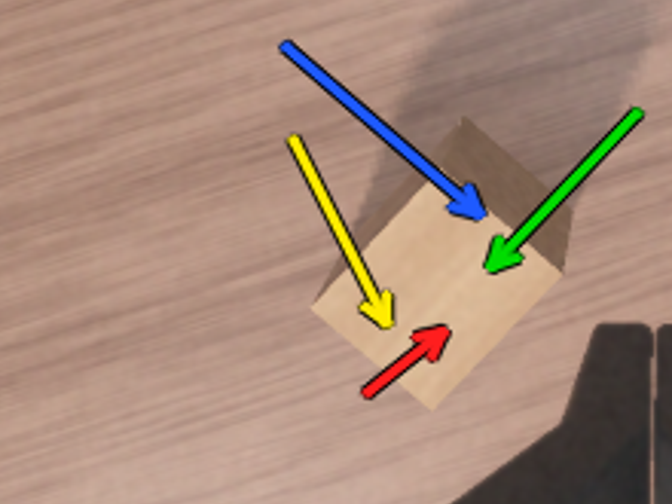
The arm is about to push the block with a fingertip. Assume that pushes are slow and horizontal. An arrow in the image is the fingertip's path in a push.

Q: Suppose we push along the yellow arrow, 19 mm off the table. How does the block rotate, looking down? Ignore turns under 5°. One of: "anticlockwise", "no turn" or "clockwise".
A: anticlockwise
